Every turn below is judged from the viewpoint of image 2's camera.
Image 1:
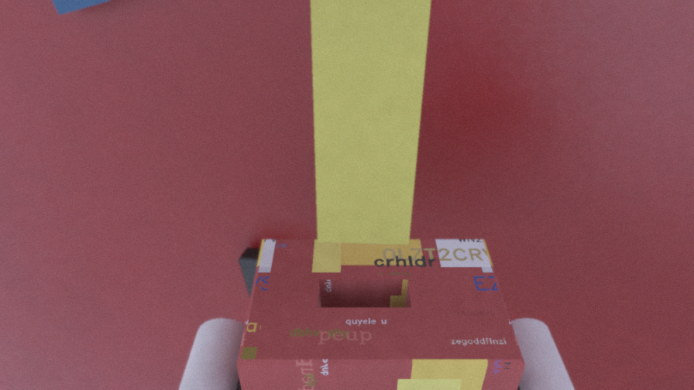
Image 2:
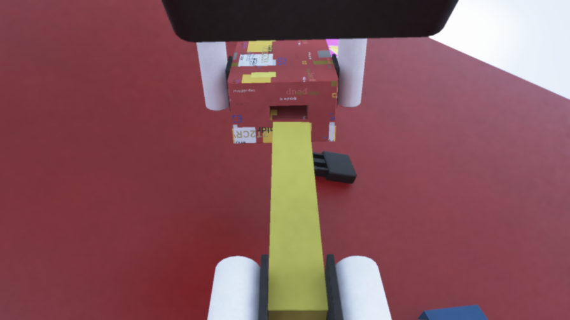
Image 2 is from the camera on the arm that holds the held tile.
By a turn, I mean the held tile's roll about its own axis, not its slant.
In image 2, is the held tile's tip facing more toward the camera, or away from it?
away
